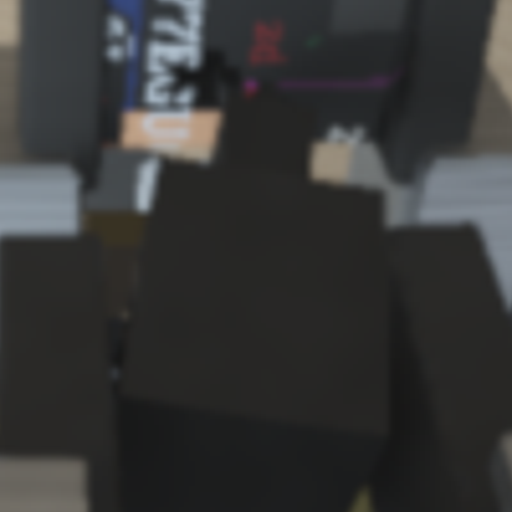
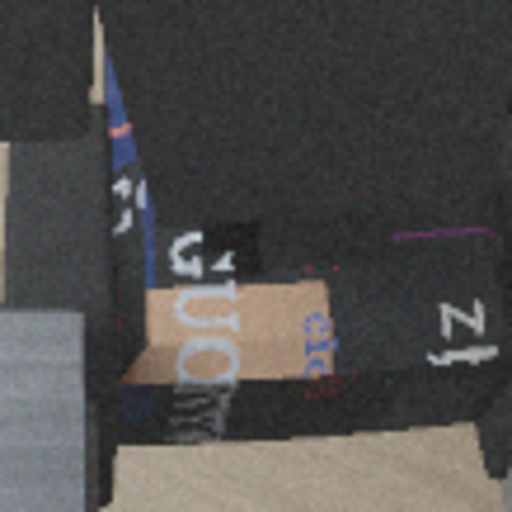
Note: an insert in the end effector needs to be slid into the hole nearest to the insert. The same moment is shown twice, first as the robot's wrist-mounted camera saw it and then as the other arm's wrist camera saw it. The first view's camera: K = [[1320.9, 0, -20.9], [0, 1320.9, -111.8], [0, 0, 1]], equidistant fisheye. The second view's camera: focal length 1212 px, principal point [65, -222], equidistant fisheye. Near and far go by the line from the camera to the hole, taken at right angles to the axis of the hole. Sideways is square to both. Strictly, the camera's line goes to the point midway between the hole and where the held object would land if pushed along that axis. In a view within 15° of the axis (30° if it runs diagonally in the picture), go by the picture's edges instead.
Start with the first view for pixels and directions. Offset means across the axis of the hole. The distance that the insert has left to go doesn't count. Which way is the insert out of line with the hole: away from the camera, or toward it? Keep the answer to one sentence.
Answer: It is out of line away from the camera.
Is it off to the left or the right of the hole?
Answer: right
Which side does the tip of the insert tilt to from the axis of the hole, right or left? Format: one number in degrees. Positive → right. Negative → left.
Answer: 11
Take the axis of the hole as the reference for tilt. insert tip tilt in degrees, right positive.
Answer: 11
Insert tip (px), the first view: [262, 105]
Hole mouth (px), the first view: [209, 78]
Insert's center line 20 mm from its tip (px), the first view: [251, 252]
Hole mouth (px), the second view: [250, 234]
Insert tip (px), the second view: [324, 228]
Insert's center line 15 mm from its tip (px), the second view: [317, 118]
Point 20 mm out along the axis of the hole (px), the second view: [287, 77]
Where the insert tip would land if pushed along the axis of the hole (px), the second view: [318, 246]
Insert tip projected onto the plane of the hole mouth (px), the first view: [258, 87]
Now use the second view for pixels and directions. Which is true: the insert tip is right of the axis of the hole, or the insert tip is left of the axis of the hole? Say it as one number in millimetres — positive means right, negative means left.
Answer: 5.3
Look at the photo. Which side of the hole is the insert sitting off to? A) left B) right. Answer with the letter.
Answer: B
